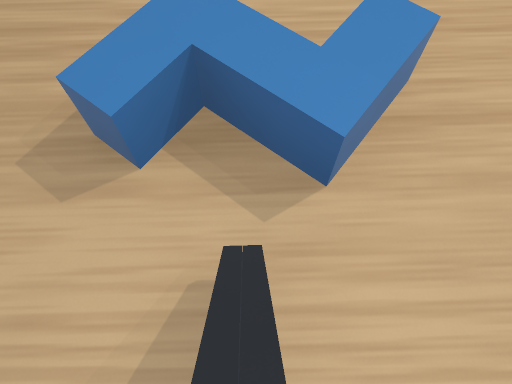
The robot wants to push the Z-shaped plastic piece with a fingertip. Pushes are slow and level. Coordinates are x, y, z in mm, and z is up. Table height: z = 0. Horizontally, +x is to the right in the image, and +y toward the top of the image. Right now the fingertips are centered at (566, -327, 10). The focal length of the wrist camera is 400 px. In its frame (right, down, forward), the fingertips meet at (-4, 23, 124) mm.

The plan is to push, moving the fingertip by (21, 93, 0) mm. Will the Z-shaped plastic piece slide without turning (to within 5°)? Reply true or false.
false
